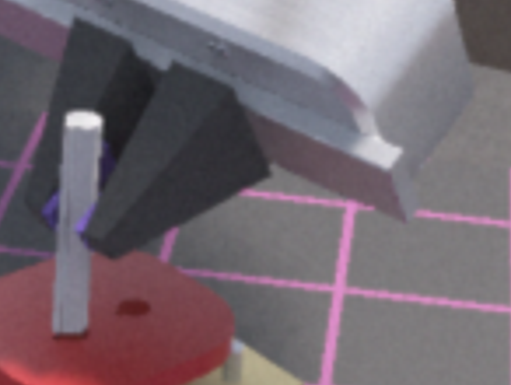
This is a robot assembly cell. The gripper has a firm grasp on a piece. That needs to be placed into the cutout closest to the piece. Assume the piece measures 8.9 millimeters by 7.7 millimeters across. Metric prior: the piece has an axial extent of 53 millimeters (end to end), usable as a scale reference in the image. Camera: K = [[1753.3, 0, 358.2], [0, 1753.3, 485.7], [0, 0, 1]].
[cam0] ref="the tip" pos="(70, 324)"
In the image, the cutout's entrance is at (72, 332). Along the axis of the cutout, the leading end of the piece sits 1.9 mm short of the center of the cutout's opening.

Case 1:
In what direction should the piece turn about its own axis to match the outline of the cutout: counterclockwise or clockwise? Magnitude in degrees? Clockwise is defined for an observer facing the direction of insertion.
Unclear from this view: probably between 25.0° clockwise and 16.0° counterclockwise. I'd look again from closer, or from another side.
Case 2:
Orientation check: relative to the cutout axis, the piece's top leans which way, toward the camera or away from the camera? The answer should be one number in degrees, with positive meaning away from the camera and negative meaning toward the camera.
+1.4
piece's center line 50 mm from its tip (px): (83, 131)
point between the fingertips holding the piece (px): (67, 232)
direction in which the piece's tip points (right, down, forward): [-0.15, 0.81, 0.57]
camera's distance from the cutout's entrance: 42.5 cm
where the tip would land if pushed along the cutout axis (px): (70, 331)
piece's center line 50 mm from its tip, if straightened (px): (70, 132)
